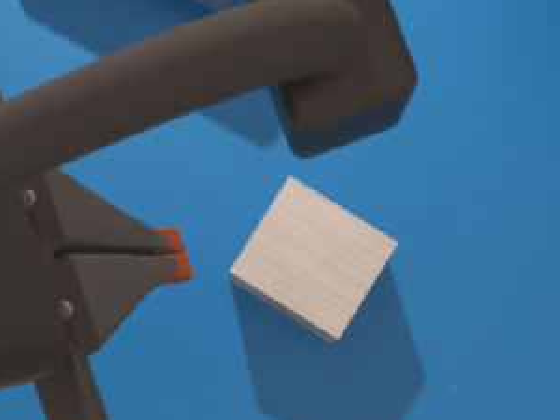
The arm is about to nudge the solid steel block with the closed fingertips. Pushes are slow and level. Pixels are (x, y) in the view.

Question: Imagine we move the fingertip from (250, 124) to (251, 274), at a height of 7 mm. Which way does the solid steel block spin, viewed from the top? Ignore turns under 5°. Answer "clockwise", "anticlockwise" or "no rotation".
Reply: anticlockwise
